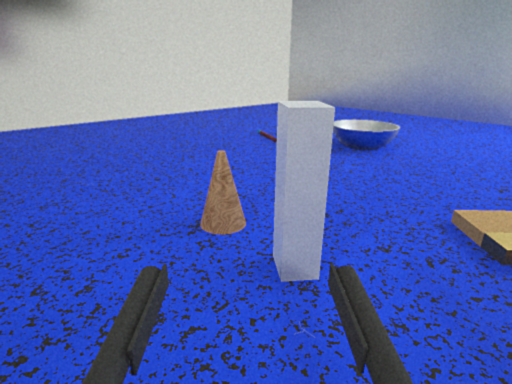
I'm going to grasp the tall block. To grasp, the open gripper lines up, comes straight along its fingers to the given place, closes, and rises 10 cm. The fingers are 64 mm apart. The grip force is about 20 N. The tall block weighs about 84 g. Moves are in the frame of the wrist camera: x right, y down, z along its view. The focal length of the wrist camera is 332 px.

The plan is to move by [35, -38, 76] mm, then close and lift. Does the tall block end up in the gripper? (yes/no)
yes
